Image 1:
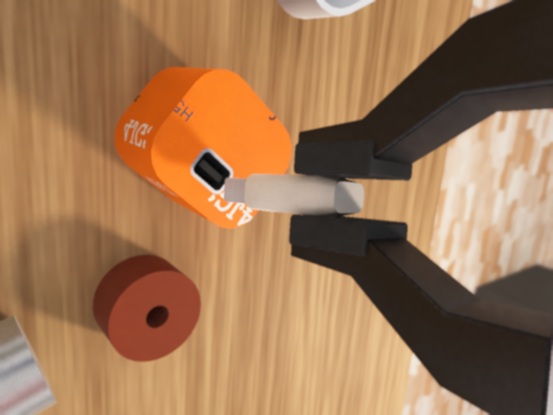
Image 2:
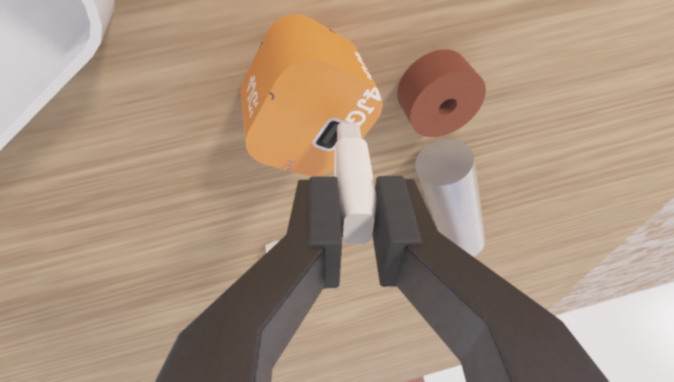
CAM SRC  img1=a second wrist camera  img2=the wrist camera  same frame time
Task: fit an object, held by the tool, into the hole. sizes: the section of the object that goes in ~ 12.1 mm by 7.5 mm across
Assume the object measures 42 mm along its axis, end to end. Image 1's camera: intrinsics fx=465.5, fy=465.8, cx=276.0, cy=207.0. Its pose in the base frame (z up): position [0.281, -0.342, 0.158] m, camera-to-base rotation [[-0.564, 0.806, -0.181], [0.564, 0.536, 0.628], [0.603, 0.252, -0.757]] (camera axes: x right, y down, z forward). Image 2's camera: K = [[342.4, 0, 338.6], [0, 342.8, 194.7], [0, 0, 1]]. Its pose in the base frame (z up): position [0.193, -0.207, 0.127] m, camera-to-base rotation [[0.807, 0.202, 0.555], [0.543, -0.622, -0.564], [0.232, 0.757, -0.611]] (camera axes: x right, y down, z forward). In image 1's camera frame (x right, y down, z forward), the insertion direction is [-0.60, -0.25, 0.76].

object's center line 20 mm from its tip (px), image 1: [285, 193]
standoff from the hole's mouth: 8.4 mm
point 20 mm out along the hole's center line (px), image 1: [247, 185]
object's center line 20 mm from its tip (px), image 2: [351, 175]
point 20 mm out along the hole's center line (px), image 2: [344, 173]
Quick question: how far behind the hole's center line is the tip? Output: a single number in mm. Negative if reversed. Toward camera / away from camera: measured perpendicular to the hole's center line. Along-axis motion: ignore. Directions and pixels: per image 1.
6.2
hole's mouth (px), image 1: [212, 171]
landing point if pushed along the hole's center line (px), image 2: [341, 122]
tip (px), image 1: [238, 190]
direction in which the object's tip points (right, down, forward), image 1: [-0.71, -0.07, 0.70]
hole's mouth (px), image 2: [331, 135]
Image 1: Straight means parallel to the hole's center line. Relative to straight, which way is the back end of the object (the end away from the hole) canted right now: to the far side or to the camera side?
Far side
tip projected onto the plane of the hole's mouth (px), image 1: [224, 184]
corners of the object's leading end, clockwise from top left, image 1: [224, 177], [253, 179], [252, 203], [222, 201]
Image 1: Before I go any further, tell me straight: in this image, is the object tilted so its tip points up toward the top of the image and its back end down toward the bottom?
No
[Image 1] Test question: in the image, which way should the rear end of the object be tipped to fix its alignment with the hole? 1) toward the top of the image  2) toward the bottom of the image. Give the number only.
2
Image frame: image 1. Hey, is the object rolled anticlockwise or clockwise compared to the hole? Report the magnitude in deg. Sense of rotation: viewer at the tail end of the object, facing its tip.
31° anticlockwise
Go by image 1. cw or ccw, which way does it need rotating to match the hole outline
cw
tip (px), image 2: [347, 137]
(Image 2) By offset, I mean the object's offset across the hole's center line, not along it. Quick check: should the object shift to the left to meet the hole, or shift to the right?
It should shift to the left.
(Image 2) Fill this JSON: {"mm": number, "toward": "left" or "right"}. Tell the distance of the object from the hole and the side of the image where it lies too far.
{"mm": 5.2, "toward": "right"}
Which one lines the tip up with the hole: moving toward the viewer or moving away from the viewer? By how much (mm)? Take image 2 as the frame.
4.0 mm away
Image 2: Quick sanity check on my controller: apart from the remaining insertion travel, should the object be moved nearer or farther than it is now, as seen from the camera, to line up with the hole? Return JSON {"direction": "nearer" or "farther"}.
{"direction": "farther"}
